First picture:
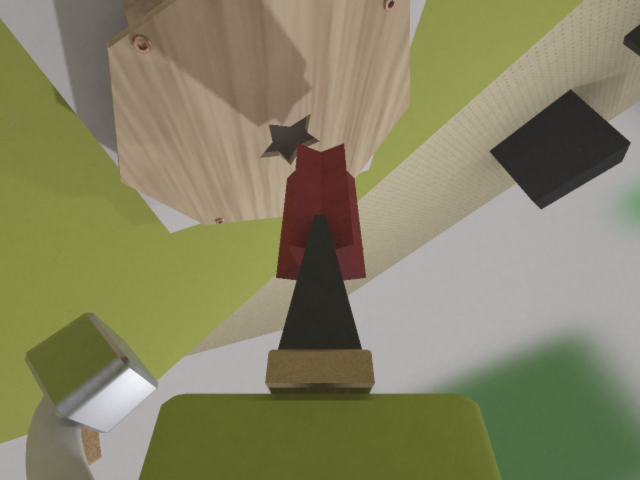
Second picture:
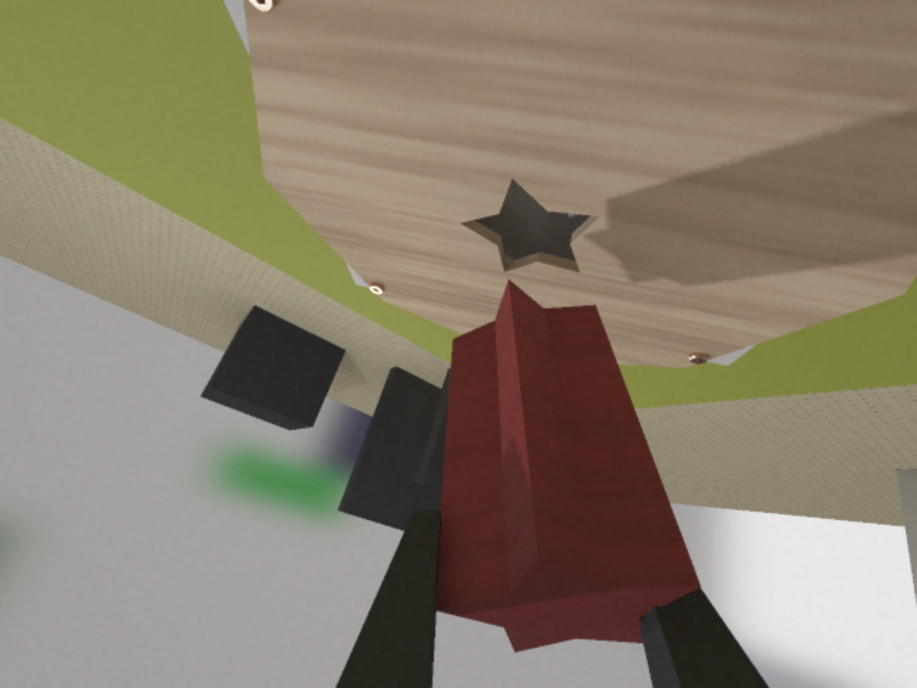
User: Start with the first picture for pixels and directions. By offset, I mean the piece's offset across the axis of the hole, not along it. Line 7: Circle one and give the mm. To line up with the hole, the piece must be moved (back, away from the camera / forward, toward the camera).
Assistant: Back, away from the camera, 3.5 mm
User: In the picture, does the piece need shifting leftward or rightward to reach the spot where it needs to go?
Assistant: It needs shifting leftward.
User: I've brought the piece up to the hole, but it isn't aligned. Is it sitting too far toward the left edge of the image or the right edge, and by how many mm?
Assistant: The right edge, 8.2 mm
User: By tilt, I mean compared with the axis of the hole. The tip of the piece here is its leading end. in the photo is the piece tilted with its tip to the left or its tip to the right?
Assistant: right
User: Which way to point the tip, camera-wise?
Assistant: Toward the camera.
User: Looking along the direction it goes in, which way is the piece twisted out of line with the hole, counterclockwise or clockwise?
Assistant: It's twisted 1.5° counterclockwise out of line.
